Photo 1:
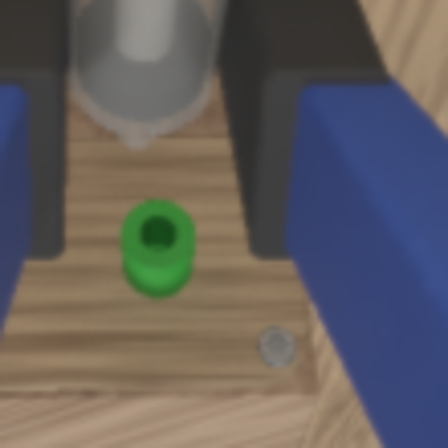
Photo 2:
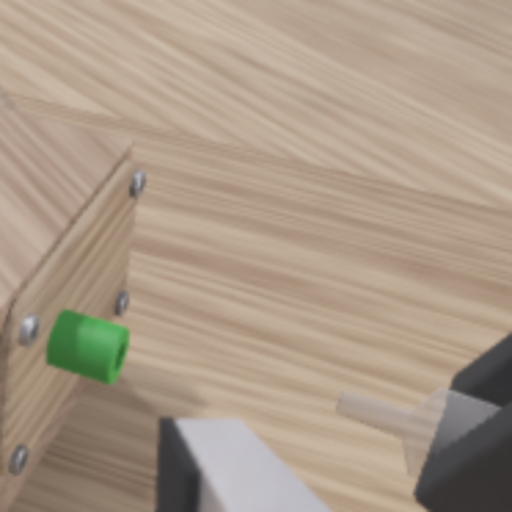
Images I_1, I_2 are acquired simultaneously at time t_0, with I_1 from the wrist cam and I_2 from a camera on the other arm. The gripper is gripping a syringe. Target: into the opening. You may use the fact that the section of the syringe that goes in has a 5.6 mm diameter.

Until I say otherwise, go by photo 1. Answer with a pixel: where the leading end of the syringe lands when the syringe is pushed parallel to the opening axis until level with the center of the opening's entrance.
(136, 250)
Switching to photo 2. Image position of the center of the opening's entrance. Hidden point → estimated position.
(120, 356)
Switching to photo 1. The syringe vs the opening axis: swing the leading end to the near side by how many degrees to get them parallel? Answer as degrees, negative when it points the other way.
-2
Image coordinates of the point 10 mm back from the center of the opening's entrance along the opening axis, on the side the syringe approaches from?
(159, 208)
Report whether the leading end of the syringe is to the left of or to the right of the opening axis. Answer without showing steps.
Left
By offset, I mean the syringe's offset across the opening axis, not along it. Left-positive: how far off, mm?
3.3 mm
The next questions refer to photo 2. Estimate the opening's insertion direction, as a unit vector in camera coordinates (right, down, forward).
[-0.89, -0.28, 0.36]
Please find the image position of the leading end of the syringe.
(339, 401)
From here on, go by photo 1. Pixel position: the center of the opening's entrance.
(158, 233)
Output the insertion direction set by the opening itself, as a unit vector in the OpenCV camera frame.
[0.04, 0.56, 0.83]
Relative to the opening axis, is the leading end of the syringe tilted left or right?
Left
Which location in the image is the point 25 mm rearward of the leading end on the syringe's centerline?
(144, 28)
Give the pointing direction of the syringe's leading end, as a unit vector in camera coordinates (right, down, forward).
[0.00, 0.58, 0.81]
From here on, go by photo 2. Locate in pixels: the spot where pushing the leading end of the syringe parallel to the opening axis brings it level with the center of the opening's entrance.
(127, 336)
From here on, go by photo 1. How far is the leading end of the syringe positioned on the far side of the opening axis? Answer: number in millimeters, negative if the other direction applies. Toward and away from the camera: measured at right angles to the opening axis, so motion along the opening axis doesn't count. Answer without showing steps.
-2.9
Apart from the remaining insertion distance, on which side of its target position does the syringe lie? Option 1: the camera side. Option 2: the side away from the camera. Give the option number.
1
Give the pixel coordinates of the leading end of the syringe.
(136, 132)
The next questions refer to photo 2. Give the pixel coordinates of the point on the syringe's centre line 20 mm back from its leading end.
(449, 440)
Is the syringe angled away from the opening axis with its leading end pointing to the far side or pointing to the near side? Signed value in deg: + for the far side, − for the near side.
1
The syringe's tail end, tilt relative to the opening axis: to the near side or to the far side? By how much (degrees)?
Near side, 1 degree
